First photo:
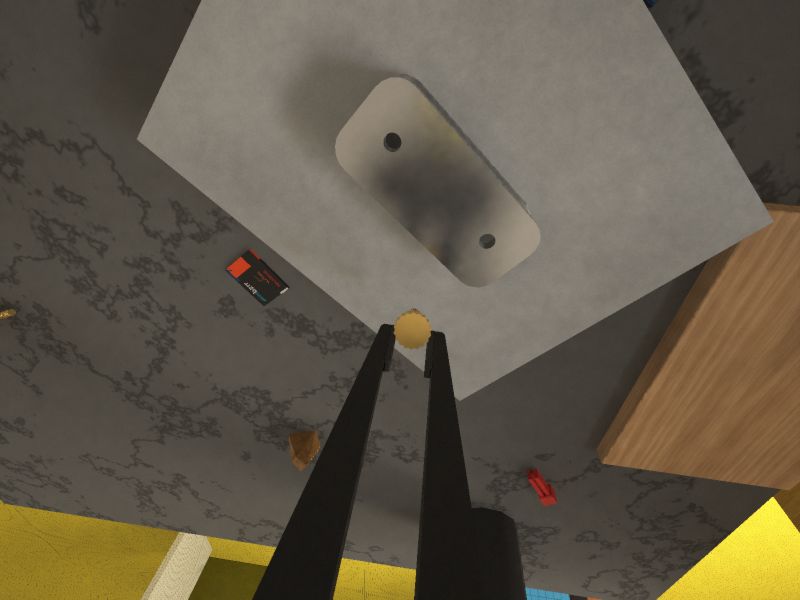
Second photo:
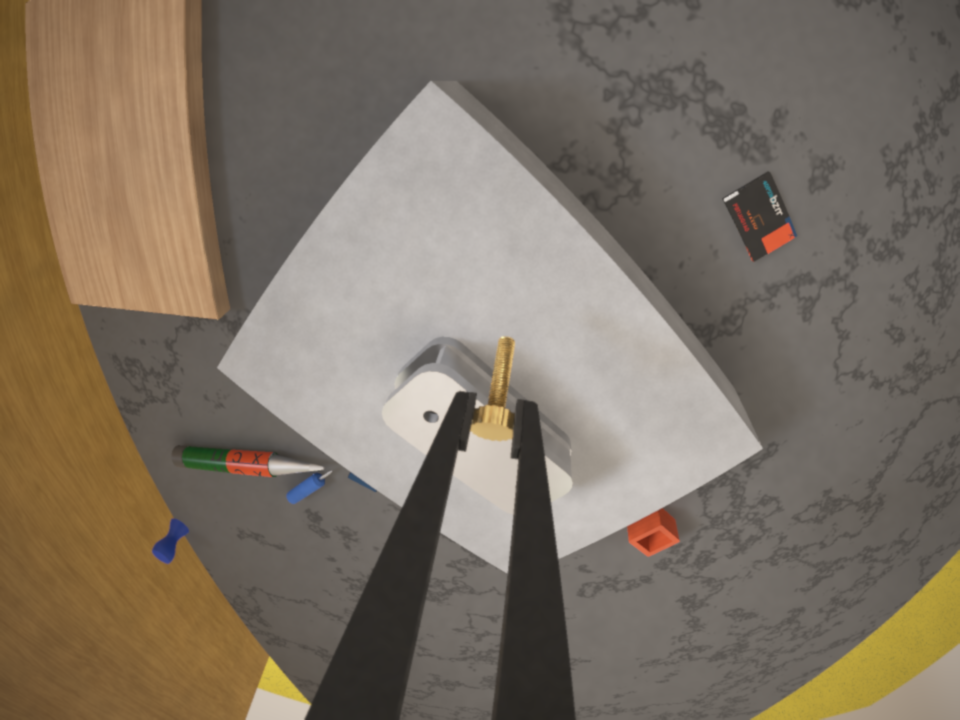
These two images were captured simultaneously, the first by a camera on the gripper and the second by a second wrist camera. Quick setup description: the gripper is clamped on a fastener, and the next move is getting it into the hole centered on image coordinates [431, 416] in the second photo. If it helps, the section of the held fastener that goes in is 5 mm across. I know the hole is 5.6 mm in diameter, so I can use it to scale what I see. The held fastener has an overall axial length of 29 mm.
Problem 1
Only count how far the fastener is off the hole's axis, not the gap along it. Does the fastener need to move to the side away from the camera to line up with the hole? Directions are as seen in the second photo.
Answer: Yes
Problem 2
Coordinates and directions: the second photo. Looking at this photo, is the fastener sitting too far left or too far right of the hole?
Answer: It's sitting too far right.
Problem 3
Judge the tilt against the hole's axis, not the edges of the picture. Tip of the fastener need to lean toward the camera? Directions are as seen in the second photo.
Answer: No
